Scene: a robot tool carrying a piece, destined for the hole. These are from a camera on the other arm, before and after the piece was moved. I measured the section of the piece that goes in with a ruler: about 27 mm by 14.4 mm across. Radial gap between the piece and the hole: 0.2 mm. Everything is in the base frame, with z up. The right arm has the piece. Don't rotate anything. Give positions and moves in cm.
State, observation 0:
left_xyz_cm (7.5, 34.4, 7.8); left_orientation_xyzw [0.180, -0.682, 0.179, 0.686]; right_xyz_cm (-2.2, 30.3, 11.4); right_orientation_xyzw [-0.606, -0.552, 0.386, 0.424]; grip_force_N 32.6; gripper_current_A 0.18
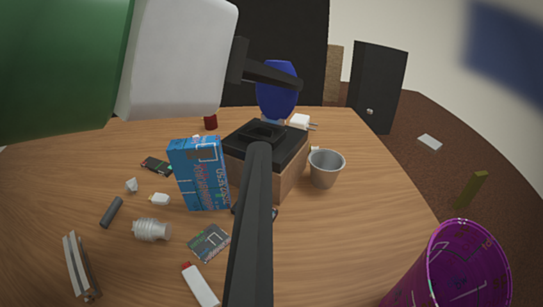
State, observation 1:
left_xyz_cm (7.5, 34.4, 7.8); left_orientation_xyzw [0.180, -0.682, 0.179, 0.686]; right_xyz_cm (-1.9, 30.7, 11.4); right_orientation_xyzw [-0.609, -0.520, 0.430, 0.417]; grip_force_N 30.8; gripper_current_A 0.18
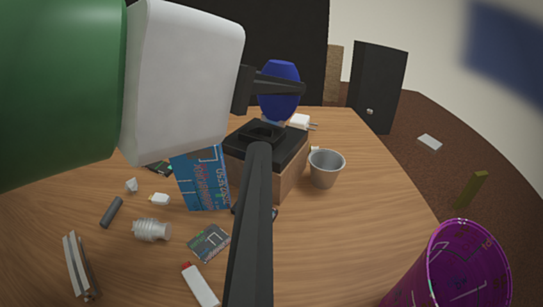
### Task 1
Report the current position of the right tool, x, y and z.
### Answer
(-1.9, 30.7, 11.4)
